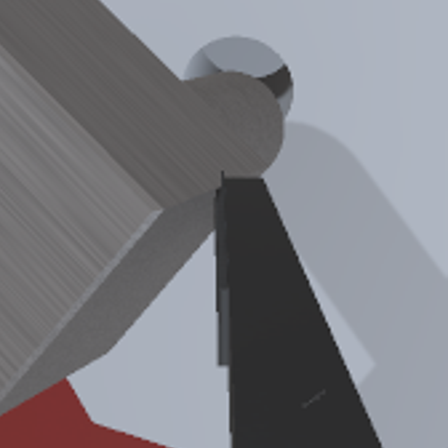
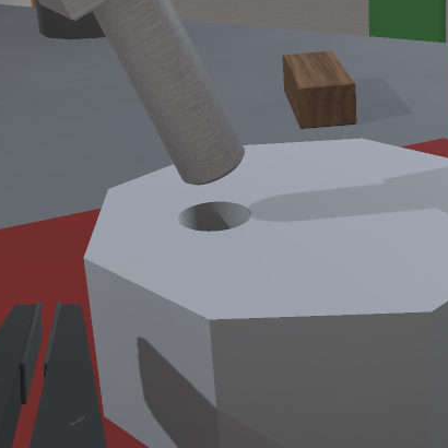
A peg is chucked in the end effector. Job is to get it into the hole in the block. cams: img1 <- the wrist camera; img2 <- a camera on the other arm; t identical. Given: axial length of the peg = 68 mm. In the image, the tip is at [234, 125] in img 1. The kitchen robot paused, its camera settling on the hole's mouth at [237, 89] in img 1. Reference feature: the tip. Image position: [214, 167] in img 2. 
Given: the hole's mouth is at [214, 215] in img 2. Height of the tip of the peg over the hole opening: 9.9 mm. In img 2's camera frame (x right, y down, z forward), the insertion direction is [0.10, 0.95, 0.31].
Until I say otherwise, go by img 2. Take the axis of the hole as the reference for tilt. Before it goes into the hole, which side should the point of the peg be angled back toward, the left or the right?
It should be angled back toward the left.
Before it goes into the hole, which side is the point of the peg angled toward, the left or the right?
It's angled toward the right.
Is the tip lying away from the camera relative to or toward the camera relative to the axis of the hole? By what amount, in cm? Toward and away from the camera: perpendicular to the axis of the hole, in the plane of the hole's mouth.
0.0 cm
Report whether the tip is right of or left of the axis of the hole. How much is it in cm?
0.1 cm right
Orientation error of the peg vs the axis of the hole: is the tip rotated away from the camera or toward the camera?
Away
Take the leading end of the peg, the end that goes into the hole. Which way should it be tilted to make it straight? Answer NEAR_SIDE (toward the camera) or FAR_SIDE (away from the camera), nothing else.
NEAR_SIDE
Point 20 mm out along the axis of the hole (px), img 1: [225, 152]
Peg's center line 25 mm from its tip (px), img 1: [156, 150]
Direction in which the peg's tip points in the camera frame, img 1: [0.35, 0.04, 0.94]
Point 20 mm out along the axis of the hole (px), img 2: [206, 115]
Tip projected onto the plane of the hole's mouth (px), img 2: [218, 215]
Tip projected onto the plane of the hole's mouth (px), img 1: [239, 95]
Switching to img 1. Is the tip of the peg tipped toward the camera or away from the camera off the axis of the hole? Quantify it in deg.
12.4° away
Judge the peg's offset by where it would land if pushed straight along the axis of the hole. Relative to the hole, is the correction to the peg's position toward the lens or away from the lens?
Toward the lens
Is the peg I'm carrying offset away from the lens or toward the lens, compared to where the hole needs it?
It's offset away from the lens.
